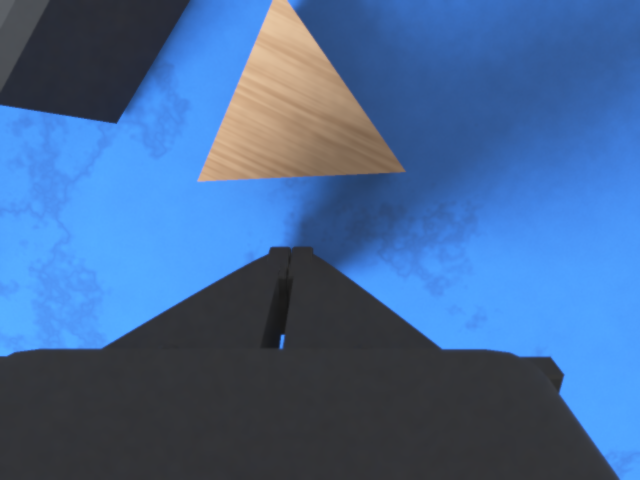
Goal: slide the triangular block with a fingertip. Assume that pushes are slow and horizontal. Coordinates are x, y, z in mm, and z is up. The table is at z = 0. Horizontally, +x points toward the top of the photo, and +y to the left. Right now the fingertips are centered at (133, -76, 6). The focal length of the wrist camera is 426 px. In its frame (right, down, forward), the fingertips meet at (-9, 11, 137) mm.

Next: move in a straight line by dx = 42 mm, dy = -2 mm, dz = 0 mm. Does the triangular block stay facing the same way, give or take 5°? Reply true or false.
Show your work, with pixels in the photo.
The push goes from (292, 273) to (296, 139).
In the photo, it goes mostly up.
The center of mass is at (296, 120).
The push's line passes through the center of mass.
Pushing up, through the center of mass, slides it with almost no turn.
Answer: true

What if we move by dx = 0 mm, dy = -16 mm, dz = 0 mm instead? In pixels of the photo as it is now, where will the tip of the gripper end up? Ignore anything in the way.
(342, 273)
